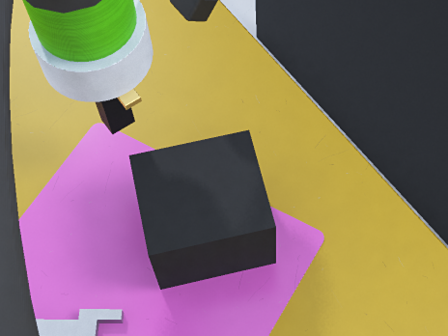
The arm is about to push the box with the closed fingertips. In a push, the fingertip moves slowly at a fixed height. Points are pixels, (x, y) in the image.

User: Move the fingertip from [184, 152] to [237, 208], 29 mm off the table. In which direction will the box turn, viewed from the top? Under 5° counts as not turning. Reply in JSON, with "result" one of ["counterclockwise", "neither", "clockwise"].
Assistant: {"result": "clockwise"}
